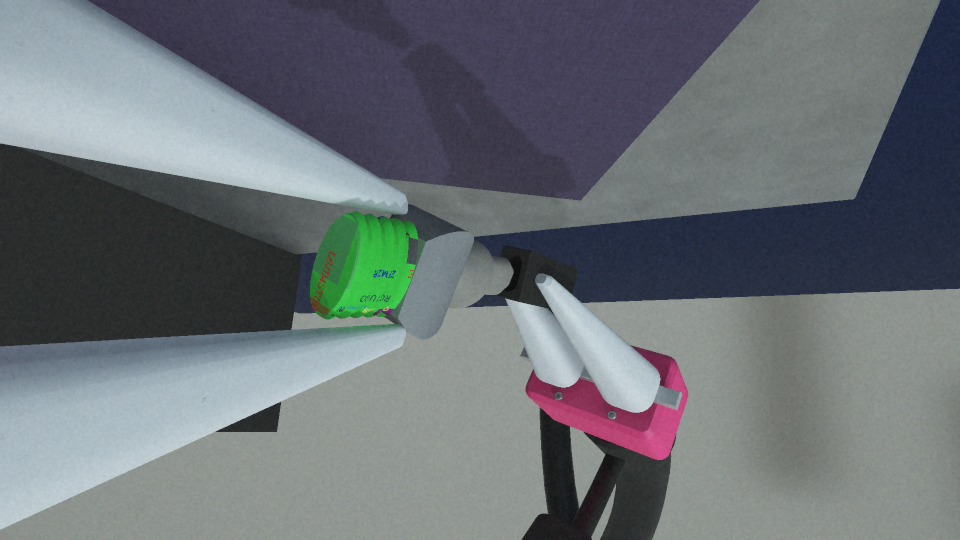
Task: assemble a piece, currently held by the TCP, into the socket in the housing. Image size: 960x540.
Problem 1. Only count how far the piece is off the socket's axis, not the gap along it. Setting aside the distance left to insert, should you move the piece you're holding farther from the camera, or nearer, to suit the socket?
Farther

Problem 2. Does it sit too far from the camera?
No.

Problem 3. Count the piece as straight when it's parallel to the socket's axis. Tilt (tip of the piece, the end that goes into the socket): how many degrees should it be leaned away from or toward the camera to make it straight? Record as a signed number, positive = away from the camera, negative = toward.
-2°

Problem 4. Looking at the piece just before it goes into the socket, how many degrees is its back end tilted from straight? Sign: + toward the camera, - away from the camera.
+2°

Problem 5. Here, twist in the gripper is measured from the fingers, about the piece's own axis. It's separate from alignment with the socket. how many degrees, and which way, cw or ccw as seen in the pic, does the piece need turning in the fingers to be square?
24° ccw

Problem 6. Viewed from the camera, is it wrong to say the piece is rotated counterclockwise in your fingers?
Yes

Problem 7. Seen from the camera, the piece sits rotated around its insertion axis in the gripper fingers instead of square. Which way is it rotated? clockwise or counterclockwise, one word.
clockwise

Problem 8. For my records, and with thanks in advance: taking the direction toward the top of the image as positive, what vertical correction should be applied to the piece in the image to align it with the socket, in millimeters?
+2 mm

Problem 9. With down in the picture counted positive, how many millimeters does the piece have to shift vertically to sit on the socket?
-2 mm

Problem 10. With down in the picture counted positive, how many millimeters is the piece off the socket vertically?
2 mm

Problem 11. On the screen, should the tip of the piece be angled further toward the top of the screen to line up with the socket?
No

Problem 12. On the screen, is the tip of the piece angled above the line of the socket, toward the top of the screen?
Yes

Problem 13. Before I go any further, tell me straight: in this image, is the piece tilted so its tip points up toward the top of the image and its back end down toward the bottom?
Yes

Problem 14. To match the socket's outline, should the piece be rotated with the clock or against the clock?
against
